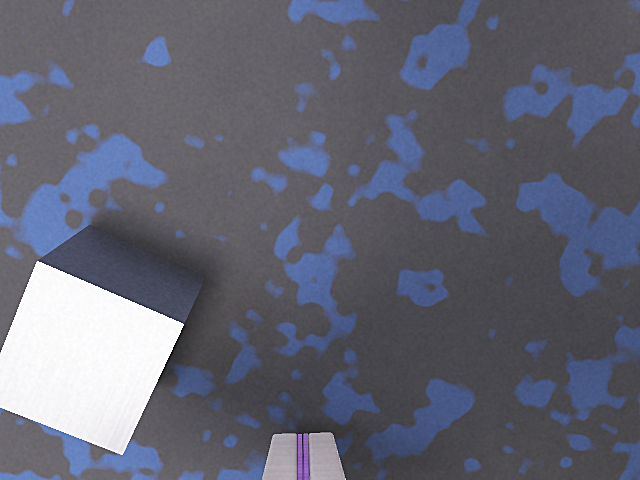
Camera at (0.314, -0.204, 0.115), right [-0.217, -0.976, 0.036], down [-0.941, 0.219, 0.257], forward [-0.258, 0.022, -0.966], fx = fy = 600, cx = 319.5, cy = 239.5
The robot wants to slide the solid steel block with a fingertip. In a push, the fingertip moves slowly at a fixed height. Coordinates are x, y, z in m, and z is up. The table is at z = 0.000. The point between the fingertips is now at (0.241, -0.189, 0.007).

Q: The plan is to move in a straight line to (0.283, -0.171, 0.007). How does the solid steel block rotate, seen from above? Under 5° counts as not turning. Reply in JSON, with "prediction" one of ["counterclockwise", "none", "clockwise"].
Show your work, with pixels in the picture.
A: The push goes from (303, 457) to (164, 286).
In the picture, it goes mostly up.
The center of mass is at (105, 332). Projected to the push's height, it's at (113, 321).
The push's line passes right of the center of mass.
Pushing up, right of the center of mass, turns it counterclockwise.
Answer: {"prediction": "counterclockwise"}

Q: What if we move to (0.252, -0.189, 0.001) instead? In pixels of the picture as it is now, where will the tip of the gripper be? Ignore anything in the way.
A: (291, 393)
